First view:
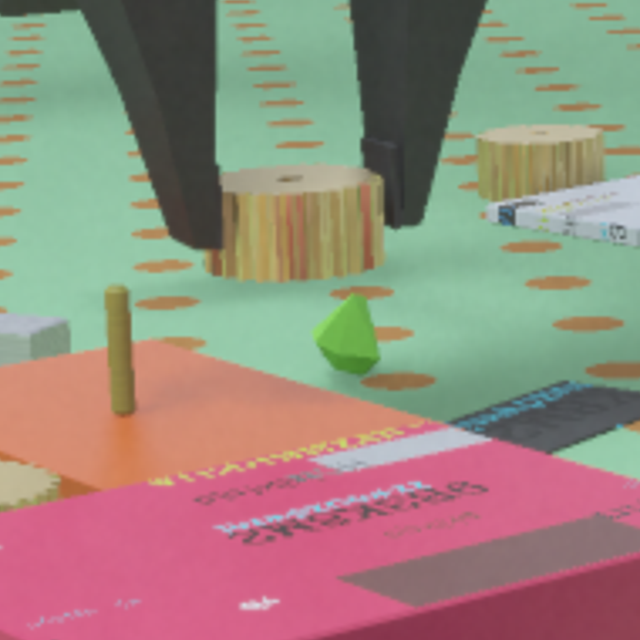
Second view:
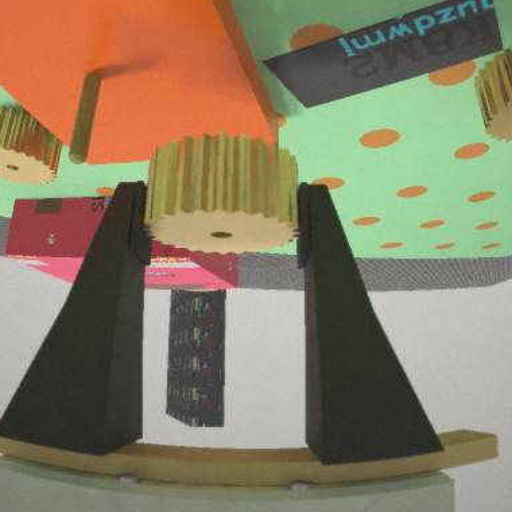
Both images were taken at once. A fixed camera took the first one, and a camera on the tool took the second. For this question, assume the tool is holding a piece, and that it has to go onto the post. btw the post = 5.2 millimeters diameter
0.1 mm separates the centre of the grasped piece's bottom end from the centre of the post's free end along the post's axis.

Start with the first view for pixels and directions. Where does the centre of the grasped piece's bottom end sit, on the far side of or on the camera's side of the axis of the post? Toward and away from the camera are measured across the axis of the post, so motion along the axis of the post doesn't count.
Far side
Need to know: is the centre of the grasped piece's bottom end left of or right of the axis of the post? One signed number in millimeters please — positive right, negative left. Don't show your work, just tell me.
+37.1
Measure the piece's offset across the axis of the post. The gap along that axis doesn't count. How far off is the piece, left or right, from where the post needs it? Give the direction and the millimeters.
37.1 mm right
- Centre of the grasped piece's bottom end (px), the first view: [294, 264]
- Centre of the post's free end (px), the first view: [116, 285]
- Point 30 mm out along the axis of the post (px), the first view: [108, 142]
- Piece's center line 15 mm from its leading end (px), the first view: [290, 194]
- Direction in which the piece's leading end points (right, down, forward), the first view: [0.07, 0.99, 0.13]
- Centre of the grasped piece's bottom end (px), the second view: [223, 166]
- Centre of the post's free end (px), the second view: [76, 161]
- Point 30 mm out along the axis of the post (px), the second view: [59, 271]
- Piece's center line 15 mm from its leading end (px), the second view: [221, 222]
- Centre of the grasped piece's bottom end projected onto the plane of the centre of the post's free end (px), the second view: [223, 166]
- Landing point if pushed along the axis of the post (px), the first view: [294, 264]
